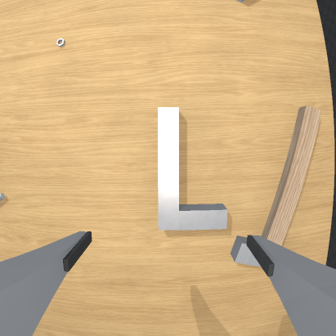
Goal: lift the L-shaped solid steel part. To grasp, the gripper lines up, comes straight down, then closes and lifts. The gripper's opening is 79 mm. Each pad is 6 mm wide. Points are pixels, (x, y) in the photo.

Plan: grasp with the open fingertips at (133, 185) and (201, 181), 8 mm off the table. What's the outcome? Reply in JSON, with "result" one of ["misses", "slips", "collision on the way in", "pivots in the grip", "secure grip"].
{"result": "secure grip"}
